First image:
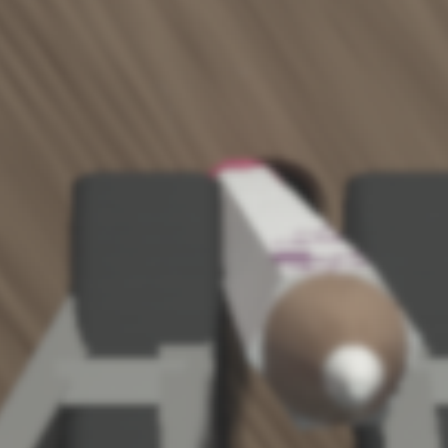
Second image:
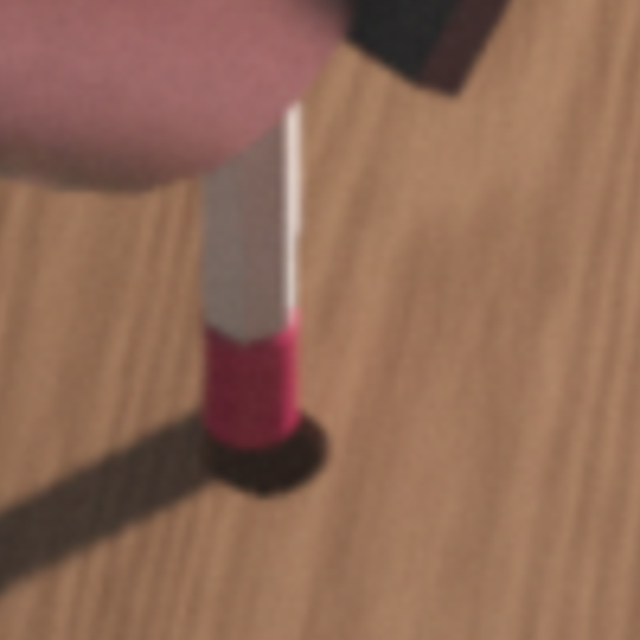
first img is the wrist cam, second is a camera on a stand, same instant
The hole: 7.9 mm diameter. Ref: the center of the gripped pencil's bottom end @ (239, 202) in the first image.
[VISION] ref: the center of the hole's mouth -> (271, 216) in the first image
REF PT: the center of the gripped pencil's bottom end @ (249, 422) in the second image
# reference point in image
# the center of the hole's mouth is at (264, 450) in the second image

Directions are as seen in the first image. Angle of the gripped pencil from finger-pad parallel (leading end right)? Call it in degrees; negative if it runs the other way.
0
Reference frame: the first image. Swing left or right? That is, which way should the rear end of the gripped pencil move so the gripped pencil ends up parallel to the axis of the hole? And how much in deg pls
0 degrees
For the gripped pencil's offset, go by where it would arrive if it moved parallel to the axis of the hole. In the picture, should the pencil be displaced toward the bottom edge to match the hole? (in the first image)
Yes
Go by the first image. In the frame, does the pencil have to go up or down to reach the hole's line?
It has to go down in the frame.
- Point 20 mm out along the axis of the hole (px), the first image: (285, 233)
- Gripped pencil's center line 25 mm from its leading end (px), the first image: (252, 221)
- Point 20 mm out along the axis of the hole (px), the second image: (264, 255)
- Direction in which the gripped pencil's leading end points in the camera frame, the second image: [-0.03, 0.73, 0.69]
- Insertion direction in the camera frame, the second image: [-0.03, 0.73, 0.69]
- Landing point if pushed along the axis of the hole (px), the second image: (249, 423)
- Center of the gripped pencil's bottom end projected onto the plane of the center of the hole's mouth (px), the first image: (239, 201)
